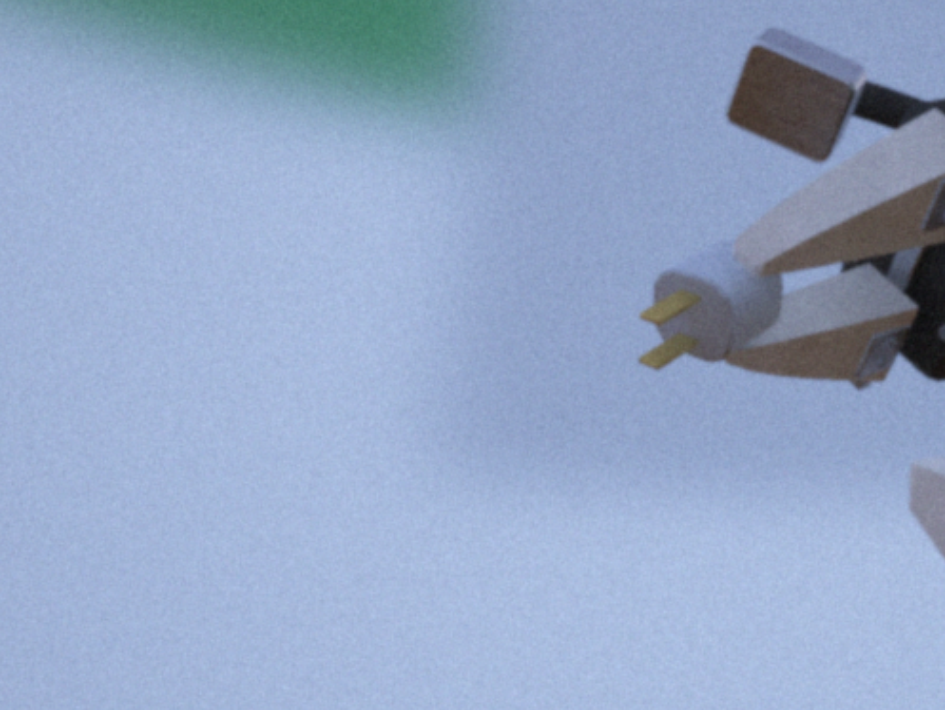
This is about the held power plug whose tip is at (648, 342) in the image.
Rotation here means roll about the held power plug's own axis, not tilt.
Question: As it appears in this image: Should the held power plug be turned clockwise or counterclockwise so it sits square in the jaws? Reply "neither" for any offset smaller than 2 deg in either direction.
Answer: Clockwise
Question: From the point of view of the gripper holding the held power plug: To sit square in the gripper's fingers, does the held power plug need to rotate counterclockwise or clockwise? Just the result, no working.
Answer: Counterclockwise
